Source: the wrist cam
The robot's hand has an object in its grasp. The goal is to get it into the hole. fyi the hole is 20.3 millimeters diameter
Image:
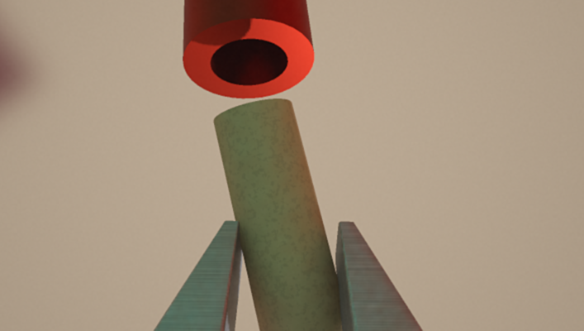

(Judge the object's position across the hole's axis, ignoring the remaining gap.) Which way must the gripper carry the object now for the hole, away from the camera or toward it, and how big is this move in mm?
Away from the camera, 3.7 mm.
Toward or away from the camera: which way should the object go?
Away from the camera
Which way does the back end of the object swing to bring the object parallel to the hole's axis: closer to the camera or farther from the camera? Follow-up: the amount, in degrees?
closer, 15.4 degrees
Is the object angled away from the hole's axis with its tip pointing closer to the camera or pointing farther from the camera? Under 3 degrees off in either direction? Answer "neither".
closer
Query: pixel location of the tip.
x=253, y=112
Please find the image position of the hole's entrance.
x=249, y=63
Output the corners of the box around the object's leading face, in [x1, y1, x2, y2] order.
[213, 98, 291, 125]
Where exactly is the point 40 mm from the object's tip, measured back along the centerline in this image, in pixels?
x=294, y=285
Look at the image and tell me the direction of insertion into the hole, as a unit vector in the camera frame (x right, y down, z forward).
[-0.08, -0.88, 0.46]
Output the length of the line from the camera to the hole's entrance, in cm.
11.7 cm
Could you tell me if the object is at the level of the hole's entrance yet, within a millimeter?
no
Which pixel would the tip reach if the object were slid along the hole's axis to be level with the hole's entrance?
x=249, y=55
